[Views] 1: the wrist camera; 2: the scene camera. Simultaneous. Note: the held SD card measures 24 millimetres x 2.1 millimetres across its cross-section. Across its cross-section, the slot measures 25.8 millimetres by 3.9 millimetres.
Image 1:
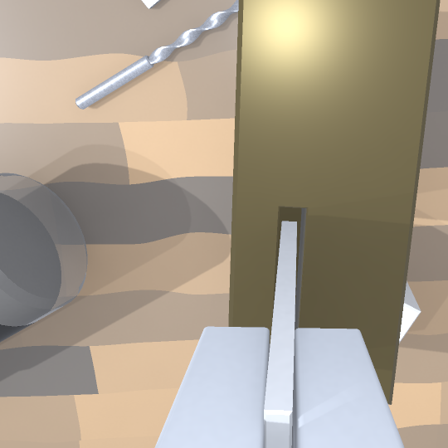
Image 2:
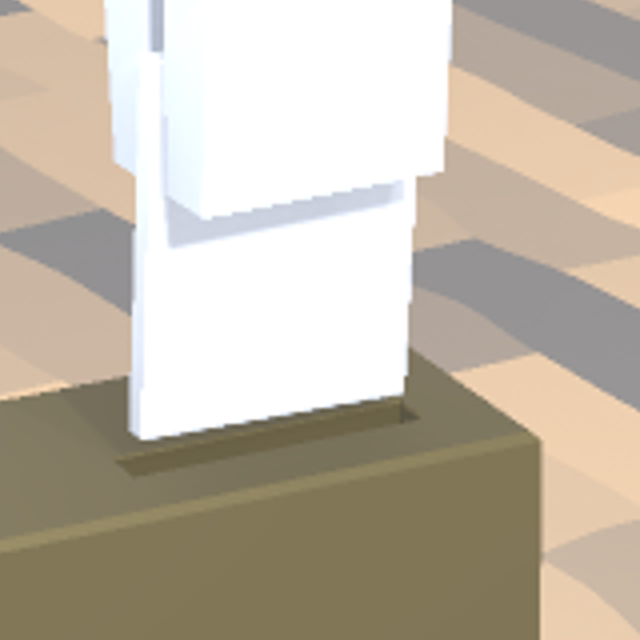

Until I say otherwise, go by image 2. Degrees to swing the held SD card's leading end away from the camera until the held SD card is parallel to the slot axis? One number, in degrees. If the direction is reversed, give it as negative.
-1

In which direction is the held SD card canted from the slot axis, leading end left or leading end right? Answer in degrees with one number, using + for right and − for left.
-3

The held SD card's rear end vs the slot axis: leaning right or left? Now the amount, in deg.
3° right

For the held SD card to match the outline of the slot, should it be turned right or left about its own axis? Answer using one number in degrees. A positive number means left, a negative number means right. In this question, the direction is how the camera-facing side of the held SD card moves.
2

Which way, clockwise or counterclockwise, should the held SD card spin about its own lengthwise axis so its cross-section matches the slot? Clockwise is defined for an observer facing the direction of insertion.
Clockwise

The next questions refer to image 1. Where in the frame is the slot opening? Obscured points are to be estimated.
(288, 289)

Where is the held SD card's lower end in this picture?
(288, 296)

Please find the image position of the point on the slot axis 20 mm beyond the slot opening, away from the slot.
(289, 390)

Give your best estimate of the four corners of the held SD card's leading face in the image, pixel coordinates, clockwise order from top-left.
(282, 220), (297, 220), (294, 366), (280, 366)

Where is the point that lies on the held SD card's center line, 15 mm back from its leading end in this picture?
(284, 374)

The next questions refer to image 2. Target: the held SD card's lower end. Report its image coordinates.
(268, 413)

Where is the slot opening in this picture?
(269, 438)

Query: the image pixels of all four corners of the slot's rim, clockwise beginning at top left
(114, 458), (399, 401), (422, 417), (134, 476)

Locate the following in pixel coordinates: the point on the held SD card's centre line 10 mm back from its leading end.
(272, 298)

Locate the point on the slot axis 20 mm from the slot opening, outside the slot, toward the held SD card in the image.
(266, 206)

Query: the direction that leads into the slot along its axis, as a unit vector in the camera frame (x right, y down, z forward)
[0.05, 0.94, 0.33]

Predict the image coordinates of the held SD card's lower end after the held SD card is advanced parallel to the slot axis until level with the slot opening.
(268, 438)

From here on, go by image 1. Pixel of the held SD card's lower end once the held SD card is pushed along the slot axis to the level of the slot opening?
(288, 288)

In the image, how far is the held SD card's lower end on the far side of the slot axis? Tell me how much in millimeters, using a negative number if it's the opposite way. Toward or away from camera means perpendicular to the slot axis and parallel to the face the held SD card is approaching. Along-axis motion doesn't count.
-0.1
